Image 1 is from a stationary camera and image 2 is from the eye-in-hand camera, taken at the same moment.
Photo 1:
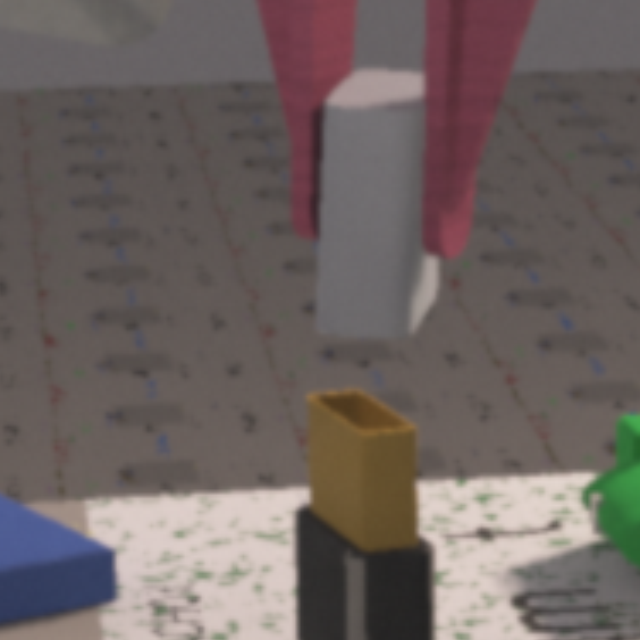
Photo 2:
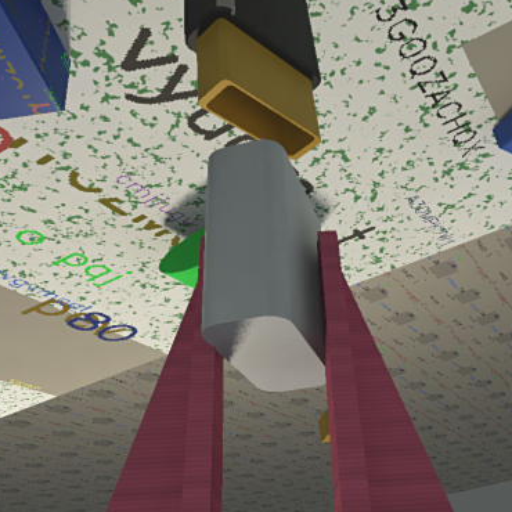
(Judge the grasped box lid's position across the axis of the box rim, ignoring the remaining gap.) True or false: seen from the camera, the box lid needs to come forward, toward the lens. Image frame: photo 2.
True
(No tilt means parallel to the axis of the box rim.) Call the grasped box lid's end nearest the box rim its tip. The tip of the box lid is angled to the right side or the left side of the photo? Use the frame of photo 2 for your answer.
It is angled to the right side.
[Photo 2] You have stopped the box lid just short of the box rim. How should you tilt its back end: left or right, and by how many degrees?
Right, 4°
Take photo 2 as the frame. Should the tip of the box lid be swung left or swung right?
It should be swung left.
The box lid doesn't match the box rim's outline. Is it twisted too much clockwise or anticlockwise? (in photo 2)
clockwise
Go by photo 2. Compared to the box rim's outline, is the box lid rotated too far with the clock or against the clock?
with
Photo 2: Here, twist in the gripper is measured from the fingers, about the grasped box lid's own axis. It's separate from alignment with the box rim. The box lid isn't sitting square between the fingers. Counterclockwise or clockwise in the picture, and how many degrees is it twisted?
Counterclockwise, 16°
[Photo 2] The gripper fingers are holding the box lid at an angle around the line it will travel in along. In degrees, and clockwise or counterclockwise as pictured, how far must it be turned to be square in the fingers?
16 degrees, clockwise
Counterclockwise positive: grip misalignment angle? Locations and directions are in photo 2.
+16°
